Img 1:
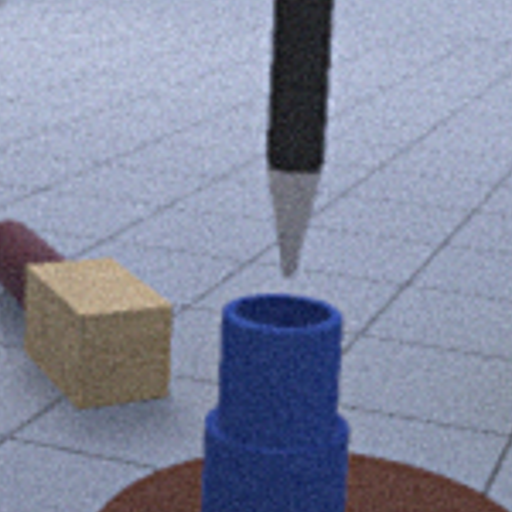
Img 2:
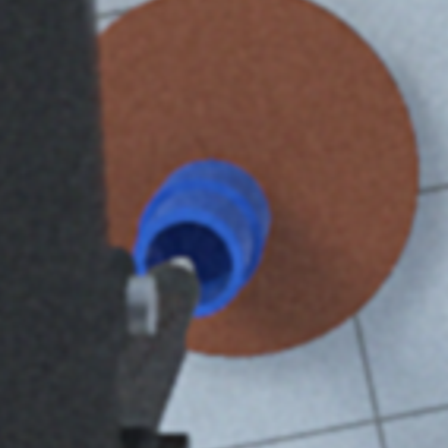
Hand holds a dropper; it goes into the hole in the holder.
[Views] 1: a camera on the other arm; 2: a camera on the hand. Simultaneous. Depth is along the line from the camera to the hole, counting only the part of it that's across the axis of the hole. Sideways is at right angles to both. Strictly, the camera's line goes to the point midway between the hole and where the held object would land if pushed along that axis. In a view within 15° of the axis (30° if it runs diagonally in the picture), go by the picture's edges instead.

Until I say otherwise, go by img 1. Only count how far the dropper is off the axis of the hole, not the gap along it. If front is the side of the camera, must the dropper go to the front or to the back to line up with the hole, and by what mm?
To the front, 1.3 mm.
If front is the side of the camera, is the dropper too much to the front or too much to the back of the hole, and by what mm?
Too much to the back, 1.3 mm.
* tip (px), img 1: [288, 276]
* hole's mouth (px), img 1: [282, 311]
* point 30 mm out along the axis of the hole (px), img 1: [291, 127]
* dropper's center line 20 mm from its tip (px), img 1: [295, 154]
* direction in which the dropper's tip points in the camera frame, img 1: [-0.05, 0.99, 0.14]
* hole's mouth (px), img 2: [188, 264]
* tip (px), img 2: [184, 263]
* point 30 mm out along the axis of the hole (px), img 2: [165, 311]
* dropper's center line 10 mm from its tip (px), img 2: [177, 277]
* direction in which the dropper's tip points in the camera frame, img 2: [0.00, -0.30, 0.95]
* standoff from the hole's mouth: 5.4 mm
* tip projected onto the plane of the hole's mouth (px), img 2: [187, 256]
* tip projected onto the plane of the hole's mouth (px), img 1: [286, 309]
